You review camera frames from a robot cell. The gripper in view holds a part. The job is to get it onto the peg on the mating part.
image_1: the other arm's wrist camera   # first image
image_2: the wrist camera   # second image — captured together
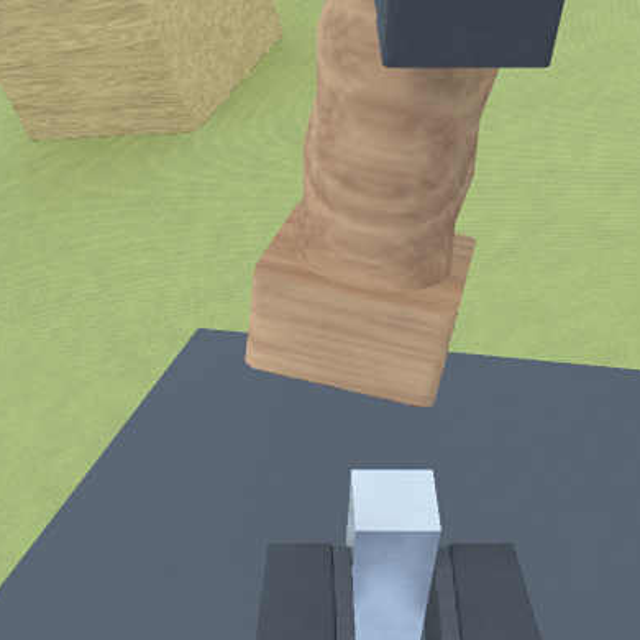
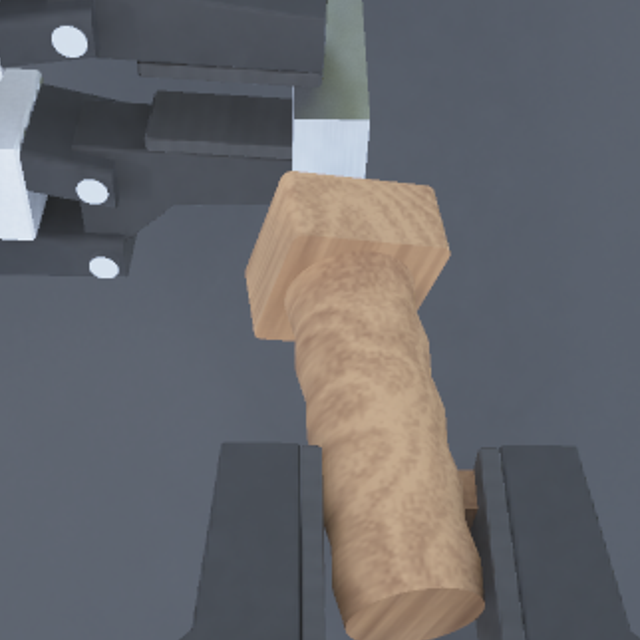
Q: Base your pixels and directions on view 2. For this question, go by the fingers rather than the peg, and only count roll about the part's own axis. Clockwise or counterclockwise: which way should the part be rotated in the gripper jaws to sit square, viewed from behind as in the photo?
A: Counterclockwise
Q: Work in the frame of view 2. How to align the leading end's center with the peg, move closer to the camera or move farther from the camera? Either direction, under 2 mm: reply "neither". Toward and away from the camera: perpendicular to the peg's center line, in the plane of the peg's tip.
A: Farther
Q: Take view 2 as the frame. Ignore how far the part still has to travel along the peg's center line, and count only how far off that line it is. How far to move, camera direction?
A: 6 mm away from the camera.
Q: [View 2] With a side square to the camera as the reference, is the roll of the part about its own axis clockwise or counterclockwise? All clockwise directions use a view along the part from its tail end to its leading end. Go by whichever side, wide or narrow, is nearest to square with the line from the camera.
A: Clockwise
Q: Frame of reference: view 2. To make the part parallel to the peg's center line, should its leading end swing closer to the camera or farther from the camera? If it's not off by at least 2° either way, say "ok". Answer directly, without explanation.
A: Farther
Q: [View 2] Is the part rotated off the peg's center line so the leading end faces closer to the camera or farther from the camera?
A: Closer
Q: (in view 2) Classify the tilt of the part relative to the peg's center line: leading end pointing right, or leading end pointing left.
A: Left
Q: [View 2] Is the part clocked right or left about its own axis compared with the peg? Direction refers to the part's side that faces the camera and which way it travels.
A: Right
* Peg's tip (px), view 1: (395,499)
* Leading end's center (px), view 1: (354,344)
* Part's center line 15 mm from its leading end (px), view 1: (381,194)
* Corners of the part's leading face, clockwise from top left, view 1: (288,286), (455,323), (432,412), (241,367)
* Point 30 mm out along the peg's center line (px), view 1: (423,277)
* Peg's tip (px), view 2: (330,150)
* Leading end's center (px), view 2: (336,231)
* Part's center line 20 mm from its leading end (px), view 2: (364,371)
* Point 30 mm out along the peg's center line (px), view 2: (336,314)
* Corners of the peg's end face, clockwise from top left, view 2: (294,118), (370,120), (364,180), (292,179)
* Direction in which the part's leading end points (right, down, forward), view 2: [-0.14, -0.87, 0.48]
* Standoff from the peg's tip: 22 mm
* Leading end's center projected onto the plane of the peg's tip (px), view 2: (332,112)
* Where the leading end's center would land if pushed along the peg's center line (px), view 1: (343,499)
